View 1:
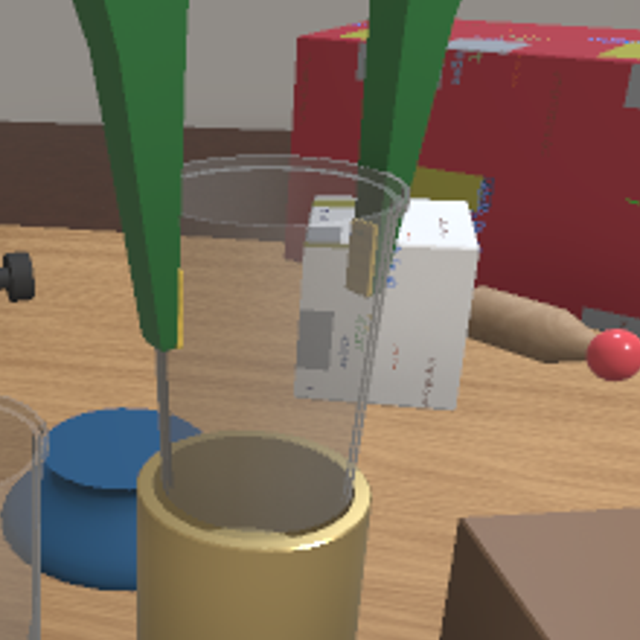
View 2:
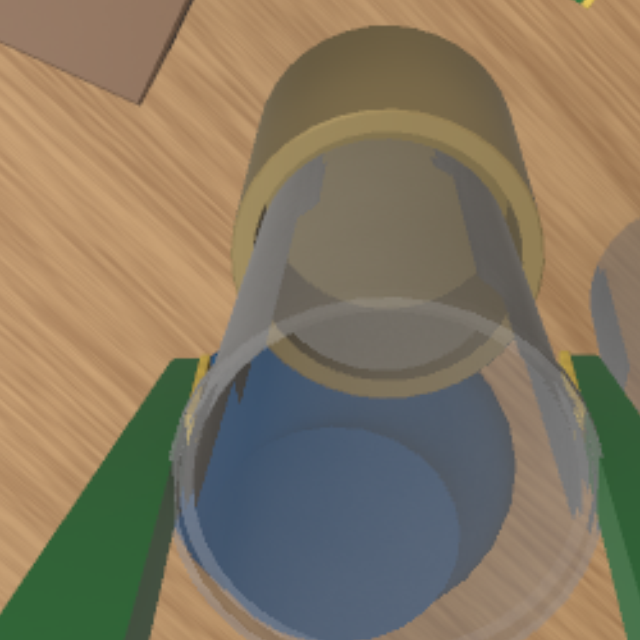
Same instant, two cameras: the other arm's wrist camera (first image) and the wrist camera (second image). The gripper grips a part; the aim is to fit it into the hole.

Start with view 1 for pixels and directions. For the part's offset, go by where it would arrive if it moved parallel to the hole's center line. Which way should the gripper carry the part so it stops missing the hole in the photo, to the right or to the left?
It should carry it to the left.
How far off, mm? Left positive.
-0.7 mm
